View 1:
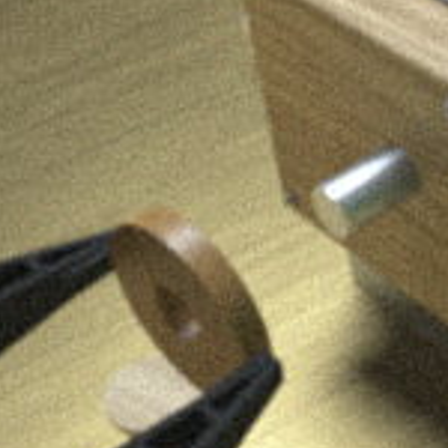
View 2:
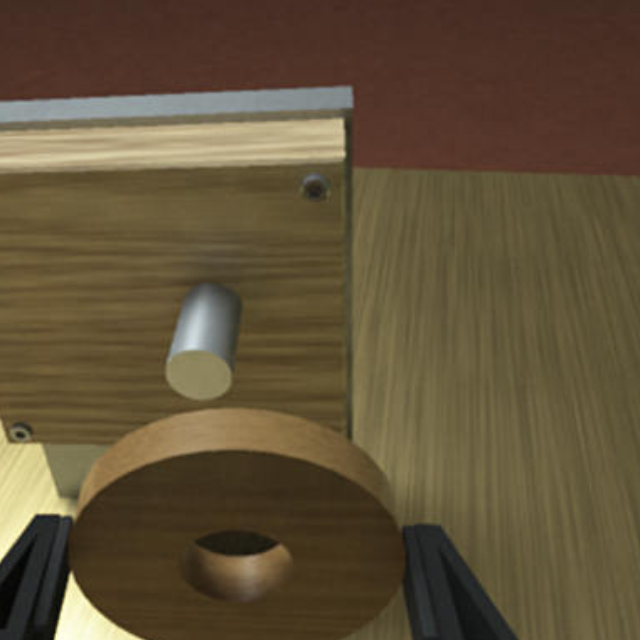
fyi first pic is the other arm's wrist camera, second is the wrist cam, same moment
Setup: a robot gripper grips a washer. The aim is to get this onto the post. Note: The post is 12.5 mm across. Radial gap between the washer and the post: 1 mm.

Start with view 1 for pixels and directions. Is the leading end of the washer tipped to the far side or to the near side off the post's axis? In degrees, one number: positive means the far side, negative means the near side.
4
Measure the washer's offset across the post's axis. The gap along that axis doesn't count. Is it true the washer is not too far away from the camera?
Yes
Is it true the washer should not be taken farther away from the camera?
No
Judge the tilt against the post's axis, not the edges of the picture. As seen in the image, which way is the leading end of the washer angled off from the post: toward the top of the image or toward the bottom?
top
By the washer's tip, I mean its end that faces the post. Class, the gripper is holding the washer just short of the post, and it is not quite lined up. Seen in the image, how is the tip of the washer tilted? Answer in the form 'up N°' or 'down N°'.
up 3°
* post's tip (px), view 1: (330, 213)
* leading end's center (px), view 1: (204, 298)
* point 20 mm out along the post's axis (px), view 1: (257, 257)
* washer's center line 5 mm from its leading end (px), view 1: (184, 311)
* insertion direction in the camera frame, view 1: [0.77, -0.49, 0.41]
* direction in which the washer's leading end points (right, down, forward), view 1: [0.71, -0.53, 0.46]
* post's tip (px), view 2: (198, 375)
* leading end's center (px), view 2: (237, 523)
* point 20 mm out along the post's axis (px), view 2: (181, 457)
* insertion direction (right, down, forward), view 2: [0.10, -0.56, 0.82]
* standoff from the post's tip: 40.1 mm
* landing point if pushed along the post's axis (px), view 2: (260, 334)
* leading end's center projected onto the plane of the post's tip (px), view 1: (359, 203)
